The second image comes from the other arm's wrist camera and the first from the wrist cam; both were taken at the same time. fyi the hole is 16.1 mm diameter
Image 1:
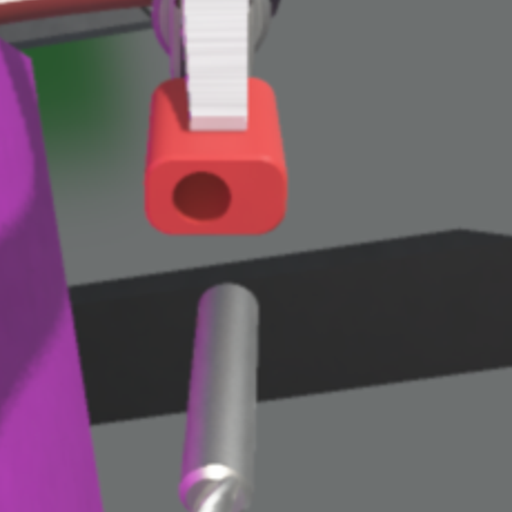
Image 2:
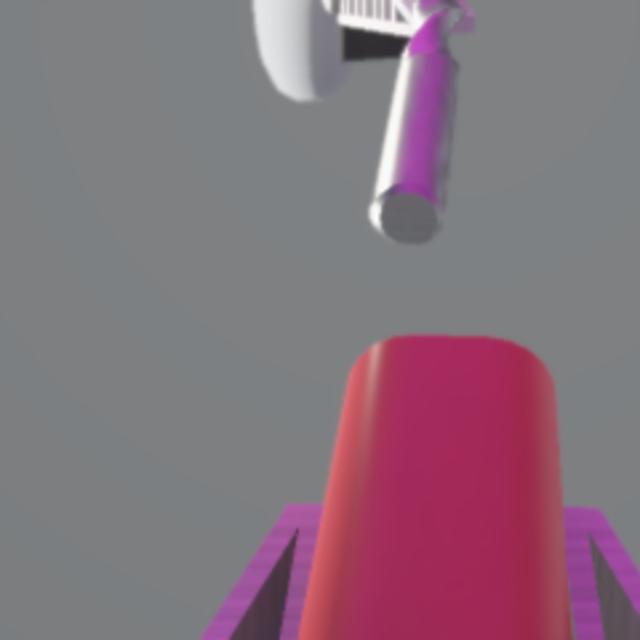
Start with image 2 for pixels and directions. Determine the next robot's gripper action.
Tilt the held bit's tail end 4° away from the camera, pivoting on its leading end. Move the held bit 10 mm right and 6 mm toward the camera. Then guide it straight in.
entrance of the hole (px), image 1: [201, 198]
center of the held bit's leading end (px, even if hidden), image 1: [228, 305]
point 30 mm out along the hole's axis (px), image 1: [202, 255]
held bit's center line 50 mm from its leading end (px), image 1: [217, 466]
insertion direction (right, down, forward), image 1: [0.01, -0.56, 0.83]
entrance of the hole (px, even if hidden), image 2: [452, 443]
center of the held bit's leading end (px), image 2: [407, 218]
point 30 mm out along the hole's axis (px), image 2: [460, 309]
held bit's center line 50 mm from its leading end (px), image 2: [427, 92]
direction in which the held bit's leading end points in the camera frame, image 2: [-0.06, 0.36, -0.93]
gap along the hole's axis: 68 mm
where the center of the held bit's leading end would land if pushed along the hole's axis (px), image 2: [367, 478]
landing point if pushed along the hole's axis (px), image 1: [221, 163]
